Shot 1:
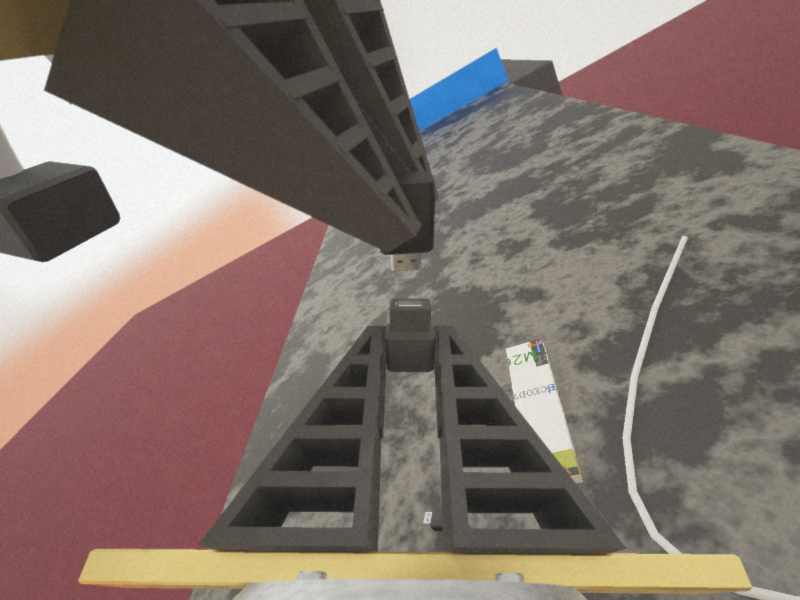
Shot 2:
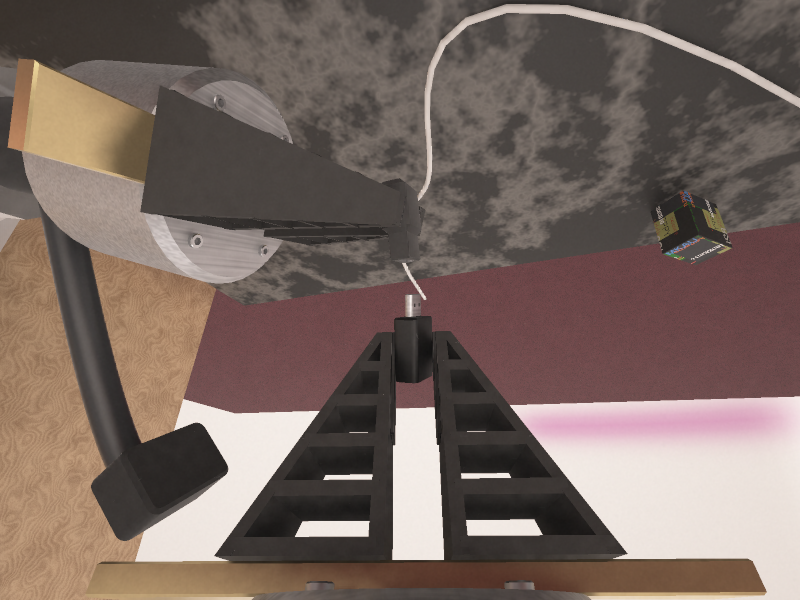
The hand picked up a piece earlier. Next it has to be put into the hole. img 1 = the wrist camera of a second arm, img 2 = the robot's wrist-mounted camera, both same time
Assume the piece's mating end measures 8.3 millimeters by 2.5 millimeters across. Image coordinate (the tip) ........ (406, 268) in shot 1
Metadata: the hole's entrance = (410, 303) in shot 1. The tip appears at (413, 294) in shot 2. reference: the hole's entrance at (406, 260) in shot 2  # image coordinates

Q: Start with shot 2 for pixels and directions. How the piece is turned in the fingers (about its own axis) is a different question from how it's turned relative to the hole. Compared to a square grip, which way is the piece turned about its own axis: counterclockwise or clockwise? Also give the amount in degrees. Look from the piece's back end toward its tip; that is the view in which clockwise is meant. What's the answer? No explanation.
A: counterclockwise, 23 deg

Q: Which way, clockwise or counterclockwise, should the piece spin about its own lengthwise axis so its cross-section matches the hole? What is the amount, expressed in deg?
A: clockwise, 6 deg

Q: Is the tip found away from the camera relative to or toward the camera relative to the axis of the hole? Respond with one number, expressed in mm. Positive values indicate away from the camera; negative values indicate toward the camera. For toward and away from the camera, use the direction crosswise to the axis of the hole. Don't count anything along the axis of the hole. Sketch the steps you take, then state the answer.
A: Shot 2: tip at (413, 294), hole at (406, 260)
Shot 1: tip at (406, 268), hole at (410, 303)
Let g be the gap along the axis, d the offset away from shot 2's camera, and s the offset to the right in shot 2
s ≈ 0.8 mm
In shot 2 it looks 10.5 mm out along the axis: 0.99 g + 0.11 d = 10.5
In shot 1 it looks -1.1 mm across the axis (right is positive): 0.96 d + 0.3 s = -1.1
Solving: g = 10.8 mm, d = -1.4 mm
Answer: -1.4

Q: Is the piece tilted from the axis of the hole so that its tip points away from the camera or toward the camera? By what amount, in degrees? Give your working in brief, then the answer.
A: If it were straight, the piece would be seen about 88° from end-on
It's seen about 89° from end-on
Its back end leans 89 - 88 = 1° away from the camera, so its tip points toward the camera
Answer: toward, 1 deg

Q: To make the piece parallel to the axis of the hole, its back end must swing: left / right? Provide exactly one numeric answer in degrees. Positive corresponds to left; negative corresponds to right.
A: -6

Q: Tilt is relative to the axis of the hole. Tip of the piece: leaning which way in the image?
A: Right

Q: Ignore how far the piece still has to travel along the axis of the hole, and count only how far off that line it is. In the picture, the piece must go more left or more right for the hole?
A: More left

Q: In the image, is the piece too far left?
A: No
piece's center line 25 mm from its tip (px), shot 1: (404, 181)
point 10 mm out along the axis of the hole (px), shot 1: (410, 273)
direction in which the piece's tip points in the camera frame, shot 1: [0.02, 0.79, 0.61]
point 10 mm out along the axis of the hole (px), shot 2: (410, 292)
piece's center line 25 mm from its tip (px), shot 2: (414, 375)
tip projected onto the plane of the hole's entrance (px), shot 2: (408, 259)
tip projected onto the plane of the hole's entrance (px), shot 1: (406, 301)
